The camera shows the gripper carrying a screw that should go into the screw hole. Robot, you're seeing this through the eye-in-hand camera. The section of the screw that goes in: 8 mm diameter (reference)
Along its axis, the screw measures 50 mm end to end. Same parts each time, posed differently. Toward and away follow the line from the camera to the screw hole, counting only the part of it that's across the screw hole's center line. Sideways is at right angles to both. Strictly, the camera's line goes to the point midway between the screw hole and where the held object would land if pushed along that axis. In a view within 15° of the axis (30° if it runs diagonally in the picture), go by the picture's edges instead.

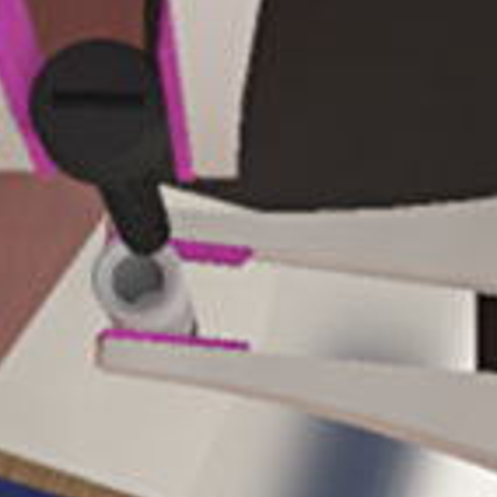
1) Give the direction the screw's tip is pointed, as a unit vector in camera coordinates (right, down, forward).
[0.04, 0.22, 0.98]
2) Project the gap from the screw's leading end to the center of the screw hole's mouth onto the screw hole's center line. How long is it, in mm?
25.9 mm

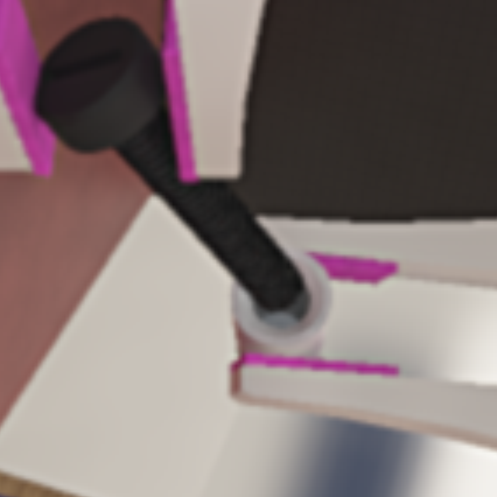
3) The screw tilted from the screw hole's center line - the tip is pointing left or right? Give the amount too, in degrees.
26° right
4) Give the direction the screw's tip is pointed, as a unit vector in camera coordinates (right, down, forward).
[0.47, 0.48, 0.74]
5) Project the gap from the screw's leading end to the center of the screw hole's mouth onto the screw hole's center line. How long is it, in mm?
Unclear when looking along the axis: probably 3 to 21 mm. A side view would help.

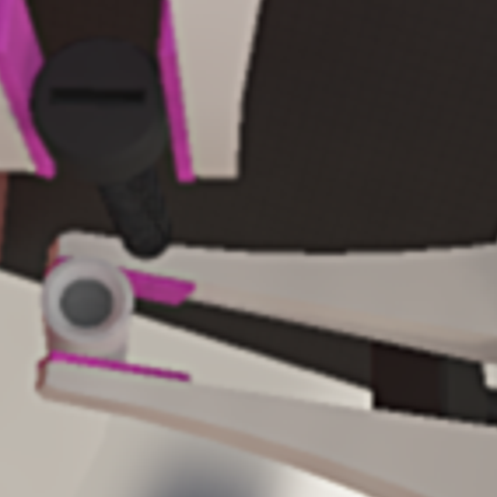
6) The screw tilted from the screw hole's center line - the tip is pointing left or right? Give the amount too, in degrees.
9° right
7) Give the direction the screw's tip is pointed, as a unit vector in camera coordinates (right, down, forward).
[0.04, 0.24, 0.97]
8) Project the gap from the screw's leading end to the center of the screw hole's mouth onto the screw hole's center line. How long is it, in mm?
28.6 mm
